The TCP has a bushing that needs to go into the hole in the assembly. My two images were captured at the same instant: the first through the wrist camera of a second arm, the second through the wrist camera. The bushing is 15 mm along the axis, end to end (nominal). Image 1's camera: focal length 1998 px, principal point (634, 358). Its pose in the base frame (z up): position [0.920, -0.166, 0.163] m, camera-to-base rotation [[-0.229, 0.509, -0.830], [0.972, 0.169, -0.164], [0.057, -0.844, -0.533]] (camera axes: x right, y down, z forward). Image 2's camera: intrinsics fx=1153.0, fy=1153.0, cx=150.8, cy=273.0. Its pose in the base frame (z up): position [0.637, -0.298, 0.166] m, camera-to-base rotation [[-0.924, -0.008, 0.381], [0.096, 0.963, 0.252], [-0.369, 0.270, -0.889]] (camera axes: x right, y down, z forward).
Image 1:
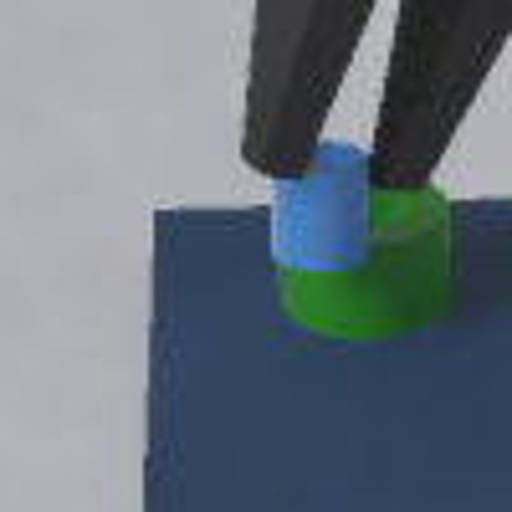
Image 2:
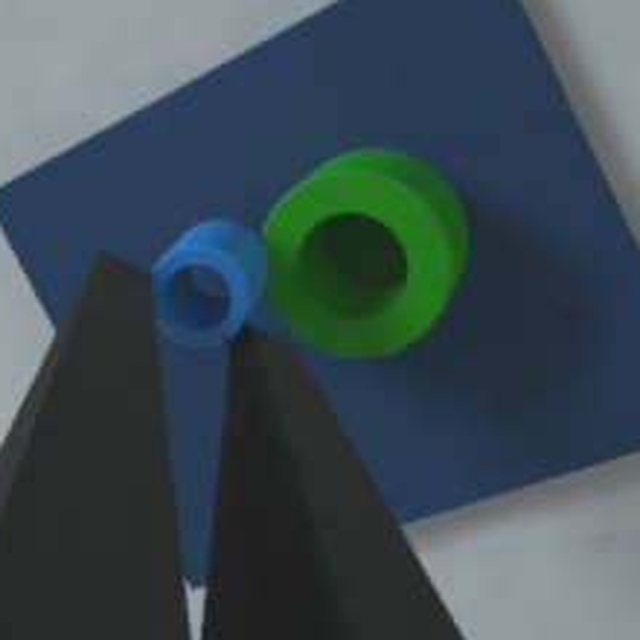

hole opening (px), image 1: (363, 204)
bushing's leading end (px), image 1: (319, 253)
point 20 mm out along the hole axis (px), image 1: (361, 81)
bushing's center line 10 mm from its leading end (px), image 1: (320, 186)
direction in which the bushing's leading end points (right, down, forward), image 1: [-0.08, 0.91, 0.41]
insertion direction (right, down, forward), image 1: [-0.06, 0.84, 0.53]
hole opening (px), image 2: (352, 266)
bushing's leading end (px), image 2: (220, 267)
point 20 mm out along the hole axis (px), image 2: (315, 312)
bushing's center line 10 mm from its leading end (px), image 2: (205, 286)
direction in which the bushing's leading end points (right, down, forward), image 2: [0.24, -0.26, 0.94]
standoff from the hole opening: 1 mm
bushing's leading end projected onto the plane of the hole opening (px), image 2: (222, 265)
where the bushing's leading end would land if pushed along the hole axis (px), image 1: (319, 259)

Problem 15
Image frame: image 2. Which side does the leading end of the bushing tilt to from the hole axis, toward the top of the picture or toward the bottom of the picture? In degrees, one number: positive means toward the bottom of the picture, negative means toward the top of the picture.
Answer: 2

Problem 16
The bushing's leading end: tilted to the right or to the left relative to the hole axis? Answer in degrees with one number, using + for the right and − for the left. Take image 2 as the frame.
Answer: -8
